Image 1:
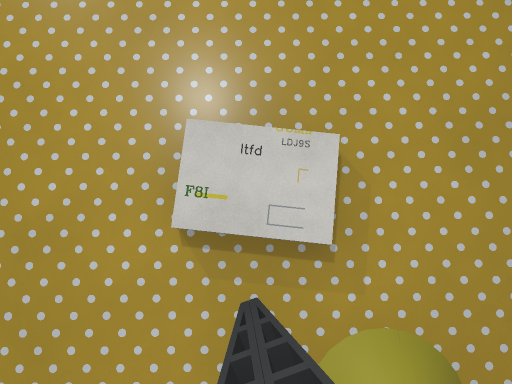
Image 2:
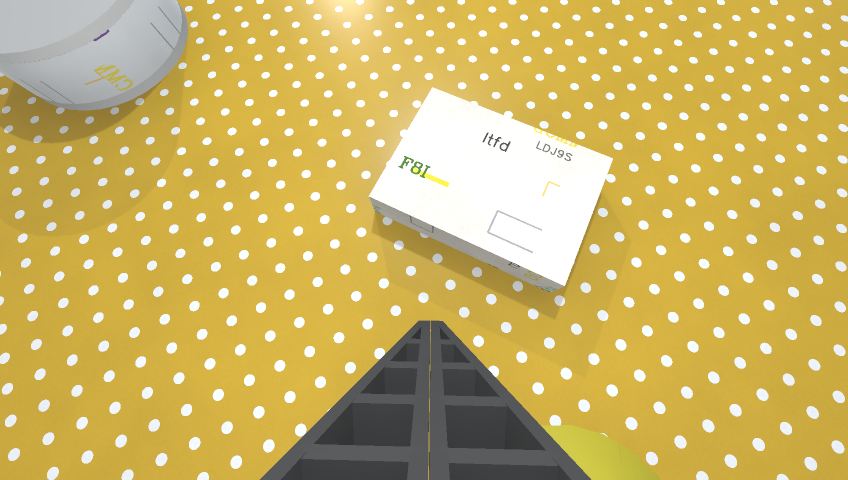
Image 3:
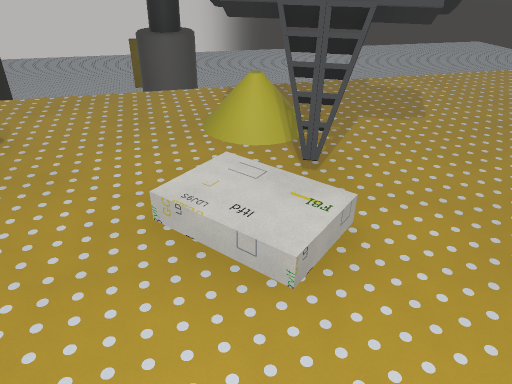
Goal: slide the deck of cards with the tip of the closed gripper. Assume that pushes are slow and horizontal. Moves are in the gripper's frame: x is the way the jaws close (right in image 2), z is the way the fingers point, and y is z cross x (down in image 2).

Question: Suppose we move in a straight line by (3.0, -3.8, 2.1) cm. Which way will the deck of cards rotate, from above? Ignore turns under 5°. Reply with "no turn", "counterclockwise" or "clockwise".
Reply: counterclockwise

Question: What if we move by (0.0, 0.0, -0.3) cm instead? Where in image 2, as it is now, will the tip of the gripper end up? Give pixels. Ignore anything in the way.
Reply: (430, 334)
